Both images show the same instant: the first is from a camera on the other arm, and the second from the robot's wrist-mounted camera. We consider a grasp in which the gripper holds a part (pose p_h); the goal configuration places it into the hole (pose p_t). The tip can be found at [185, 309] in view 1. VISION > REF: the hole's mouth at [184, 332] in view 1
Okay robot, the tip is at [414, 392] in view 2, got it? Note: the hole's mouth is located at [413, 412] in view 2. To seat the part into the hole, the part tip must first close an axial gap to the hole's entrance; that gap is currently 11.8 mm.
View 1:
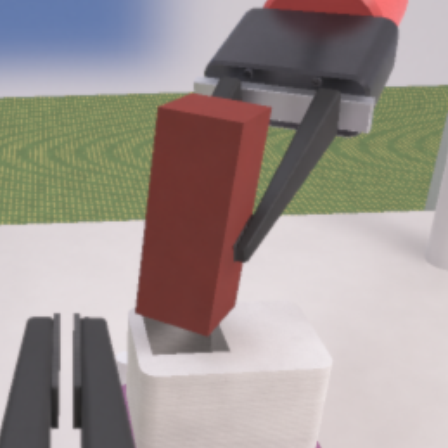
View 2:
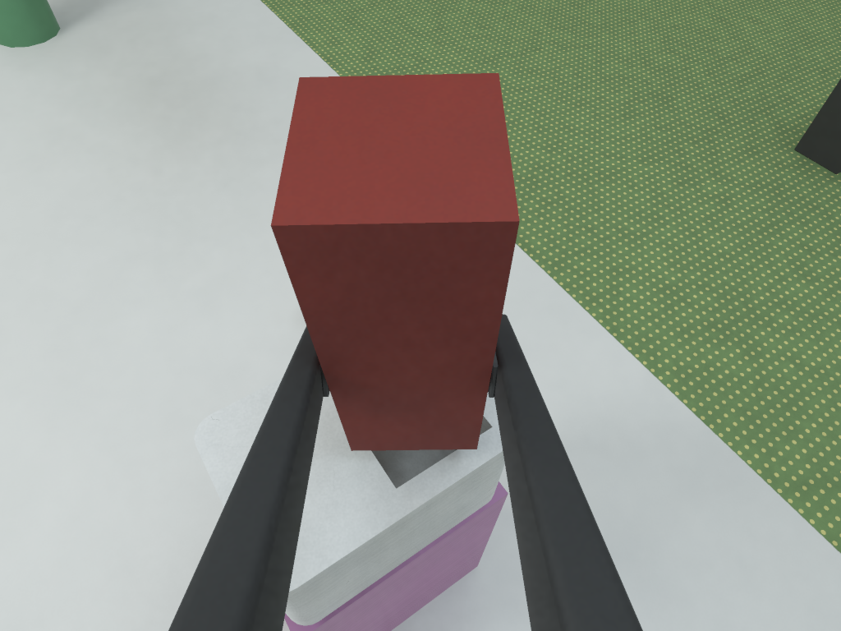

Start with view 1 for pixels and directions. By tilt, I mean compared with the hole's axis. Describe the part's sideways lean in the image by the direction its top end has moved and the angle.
Right, 4.0°

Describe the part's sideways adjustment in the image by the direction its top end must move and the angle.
Left, 4.0°

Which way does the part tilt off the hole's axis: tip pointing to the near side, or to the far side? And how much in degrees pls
Near side, 3.1 deg

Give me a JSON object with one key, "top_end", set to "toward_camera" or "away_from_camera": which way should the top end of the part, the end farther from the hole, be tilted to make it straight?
{"top_end": "toward_camera"}

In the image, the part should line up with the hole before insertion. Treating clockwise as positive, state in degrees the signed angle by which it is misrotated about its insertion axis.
+33.7°

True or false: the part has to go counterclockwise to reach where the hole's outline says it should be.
True.
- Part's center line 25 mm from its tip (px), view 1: [193, 258]
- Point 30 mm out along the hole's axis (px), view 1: [188, 273]
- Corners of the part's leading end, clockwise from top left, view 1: [134, 313], [166, 285], [235, 306], [207, 336]
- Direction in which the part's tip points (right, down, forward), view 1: [-0.06, 0.87, 0.48]
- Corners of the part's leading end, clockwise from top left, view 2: [358, 342], [470, 340], [477, 449], [351, 450]
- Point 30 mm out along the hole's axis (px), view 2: [415, 357]
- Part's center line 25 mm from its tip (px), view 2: [411, 349]
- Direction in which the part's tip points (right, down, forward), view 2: [0.02, 0.55, 0.83]
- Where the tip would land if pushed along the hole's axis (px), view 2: [413, 412]
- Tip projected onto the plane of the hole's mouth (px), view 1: [184, 332]
